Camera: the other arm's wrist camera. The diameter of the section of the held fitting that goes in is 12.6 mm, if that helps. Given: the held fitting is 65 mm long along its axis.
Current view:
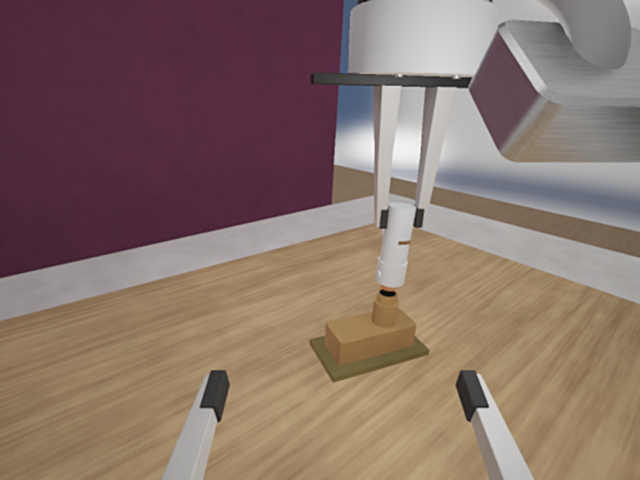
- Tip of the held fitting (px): [388, 287]
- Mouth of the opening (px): [387, 292]
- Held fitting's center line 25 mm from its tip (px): [393, 257]
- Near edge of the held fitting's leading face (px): [387, 290]
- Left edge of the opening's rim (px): [379, 291]
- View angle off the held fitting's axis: 64°
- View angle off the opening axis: 61°
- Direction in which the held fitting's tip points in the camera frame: [-0.09, 0.93, 0.35]
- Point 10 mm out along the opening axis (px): [389, 281]
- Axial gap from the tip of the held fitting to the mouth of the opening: 0.48 cm
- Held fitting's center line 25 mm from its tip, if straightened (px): [392, 257]
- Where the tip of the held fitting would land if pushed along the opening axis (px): [387, 292]
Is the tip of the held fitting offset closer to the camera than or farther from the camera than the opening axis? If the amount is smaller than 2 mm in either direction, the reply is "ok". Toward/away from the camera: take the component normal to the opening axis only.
ok
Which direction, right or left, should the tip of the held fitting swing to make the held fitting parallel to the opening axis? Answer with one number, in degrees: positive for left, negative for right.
-2
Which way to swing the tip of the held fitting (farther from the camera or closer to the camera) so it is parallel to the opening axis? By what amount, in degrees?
2° farther
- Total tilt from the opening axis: 2°
